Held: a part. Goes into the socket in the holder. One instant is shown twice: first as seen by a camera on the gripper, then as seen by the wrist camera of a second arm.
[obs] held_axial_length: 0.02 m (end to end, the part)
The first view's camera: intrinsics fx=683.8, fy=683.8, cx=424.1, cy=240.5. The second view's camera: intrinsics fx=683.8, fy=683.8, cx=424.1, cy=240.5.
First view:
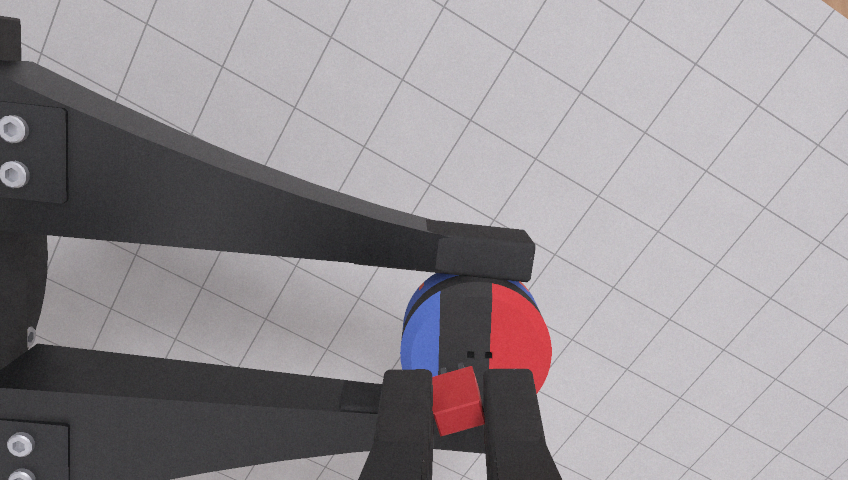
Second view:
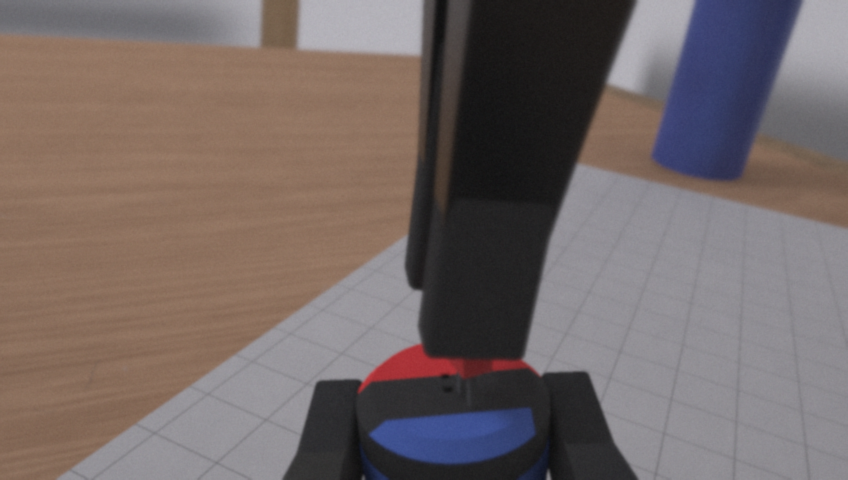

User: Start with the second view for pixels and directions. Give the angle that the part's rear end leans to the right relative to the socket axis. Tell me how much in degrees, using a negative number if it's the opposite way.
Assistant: 0
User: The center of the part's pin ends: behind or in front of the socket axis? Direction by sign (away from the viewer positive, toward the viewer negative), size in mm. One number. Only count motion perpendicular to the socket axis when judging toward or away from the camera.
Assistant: -5.0
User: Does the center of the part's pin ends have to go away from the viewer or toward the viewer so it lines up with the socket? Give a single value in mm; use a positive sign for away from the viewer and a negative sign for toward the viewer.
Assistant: 5.0
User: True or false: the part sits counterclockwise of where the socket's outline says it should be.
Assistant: True.
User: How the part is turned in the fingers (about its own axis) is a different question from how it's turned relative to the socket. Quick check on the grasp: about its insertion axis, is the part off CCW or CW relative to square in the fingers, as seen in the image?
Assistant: CCW
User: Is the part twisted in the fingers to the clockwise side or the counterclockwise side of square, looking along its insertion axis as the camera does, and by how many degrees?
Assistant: the counterclockwise side, 15 degrees
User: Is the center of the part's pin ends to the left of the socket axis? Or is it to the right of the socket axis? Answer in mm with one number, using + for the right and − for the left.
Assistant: 2.9
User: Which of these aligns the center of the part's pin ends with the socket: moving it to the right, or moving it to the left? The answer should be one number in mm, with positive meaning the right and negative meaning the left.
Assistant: -2.9
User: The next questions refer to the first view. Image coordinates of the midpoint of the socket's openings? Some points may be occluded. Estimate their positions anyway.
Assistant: [479, 355]
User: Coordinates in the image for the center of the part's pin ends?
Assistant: [452, 367]
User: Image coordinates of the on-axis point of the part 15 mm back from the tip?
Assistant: [457, 403]
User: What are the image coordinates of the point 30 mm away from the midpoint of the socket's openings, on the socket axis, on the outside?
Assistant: [493, 434]
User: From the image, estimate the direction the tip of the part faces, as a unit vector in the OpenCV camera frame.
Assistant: [-0.02, -0.24, 0.97]
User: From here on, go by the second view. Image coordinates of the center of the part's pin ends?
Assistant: [466, 398]
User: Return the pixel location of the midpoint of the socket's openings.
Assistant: [446, 382]
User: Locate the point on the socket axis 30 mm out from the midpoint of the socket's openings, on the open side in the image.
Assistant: [439, 200]
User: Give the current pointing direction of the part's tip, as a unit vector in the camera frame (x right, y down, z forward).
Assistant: [0.05, 0.92, 0.38]
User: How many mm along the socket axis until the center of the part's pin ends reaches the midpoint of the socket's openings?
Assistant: 0.6 mm
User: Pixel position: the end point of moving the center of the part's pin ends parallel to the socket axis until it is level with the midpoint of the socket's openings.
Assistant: [467, 401]
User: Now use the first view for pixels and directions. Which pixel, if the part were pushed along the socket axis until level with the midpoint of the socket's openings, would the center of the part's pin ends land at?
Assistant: [452, 366]
